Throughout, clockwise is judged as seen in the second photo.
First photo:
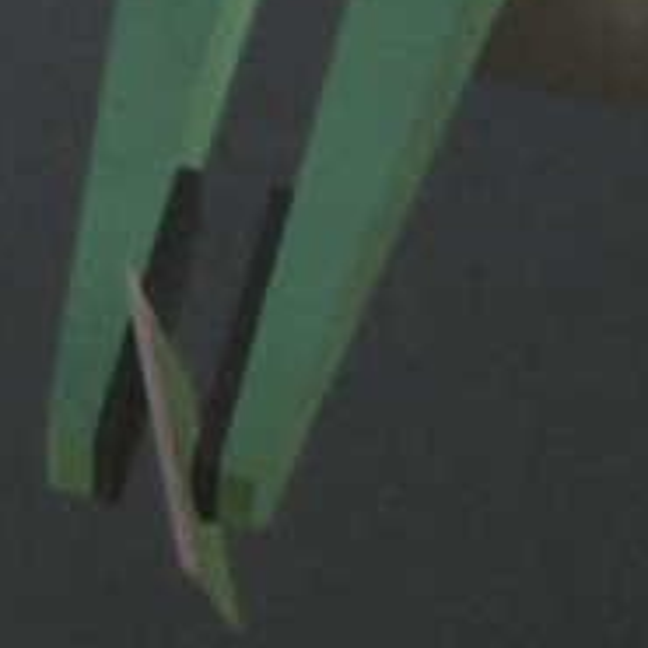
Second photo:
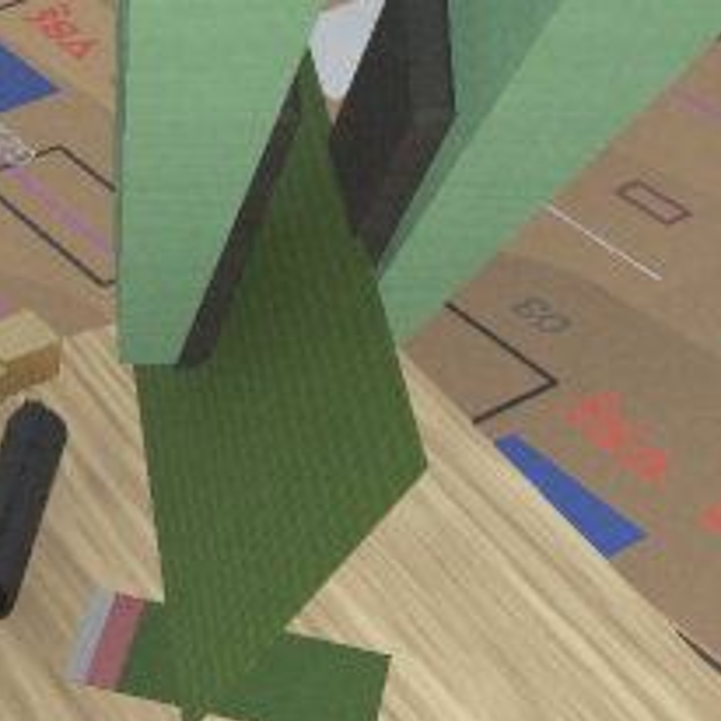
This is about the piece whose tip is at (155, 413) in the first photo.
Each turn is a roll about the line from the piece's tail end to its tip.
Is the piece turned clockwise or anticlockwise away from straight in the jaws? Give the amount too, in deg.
clockwise, 24°
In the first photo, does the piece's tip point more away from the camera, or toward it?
toward
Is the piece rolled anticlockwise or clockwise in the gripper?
clockwise
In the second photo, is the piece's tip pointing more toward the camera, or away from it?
away
